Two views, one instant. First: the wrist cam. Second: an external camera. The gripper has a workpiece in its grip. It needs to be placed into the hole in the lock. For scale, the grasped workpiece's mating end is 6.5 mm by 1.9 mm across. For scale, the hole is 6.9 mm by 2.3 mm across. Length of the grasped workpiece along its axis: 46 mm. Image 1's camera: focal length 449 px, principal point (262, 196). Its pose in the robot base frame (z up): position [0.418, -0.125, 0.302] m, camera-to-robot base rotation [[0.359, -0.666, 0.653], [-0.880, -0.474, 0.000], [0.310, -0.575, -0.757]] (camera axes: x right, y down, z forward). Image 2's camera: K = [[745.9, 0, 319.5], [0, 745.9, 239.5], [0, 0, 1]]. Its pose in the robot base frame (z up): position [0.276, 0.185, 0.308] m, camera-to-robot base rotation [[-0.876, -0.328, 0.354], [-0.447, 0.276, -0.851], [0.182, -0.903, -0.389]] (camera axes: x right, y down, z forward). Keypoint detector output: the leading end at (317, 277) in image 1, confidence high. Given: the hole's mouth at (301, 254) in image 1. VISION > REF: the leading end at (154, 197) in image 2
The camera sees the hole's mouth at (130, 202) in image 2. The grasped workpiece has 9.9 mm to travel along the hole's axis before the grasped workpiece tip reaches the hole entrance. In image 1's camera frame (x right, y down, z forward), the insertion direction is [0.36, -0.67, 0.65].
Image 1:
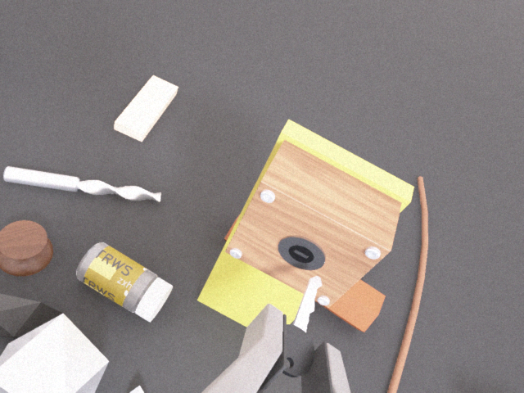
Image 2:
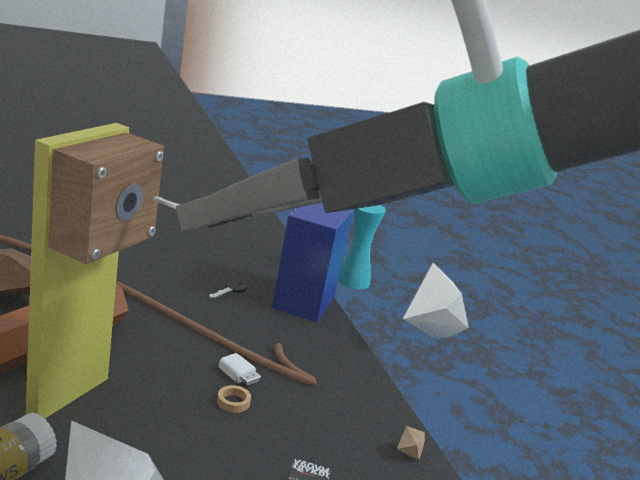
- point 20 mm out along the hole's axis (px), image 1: (287, 288)
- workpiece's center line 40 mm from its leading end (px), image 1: (289, 357)
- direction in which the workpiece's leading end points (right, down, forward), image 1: [0.36, -0.66, 0.66]
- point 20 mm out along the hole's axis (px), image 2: (156, 212)
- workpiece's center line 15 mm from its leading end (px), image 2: (174, 205)
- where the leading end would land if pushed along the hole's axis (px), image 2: (141, 192)
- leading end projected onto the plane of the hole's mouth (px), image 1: (323, 260)
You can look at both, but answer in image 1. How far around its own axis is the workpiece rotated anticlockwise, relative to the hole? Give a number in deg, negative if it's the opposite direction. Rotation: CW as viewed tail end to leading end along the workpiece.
-11.5
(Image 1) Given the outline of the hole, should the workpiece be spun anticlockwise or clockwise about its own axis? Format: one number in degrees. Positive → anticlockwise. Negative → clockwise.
11.5
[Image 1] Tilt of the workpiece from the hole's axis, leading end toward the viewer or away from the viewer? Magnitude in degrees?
away, 0.2°
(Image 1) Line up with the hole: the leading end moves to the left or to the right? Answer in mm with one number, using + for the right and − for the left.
-11
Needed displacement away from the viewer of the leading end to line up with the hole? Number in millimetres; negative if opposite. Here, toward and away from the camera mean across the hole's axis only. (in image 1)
2
